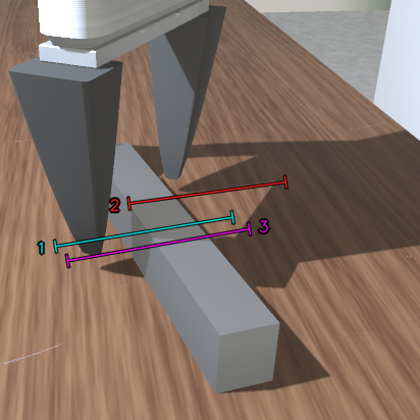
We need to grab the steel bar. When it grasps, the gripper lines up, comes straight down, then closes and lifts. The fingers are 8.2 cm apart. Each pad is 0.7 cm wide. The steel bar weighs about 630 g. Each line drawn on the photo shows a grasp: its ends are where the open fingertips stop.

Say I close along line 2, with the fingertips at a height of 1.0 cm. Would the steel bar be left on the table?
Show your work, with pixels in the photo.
Open fingertips: (129, 203) and (285, 182)
Way in: a finger hits the steel bar at (126, 174).
Answer: Yes
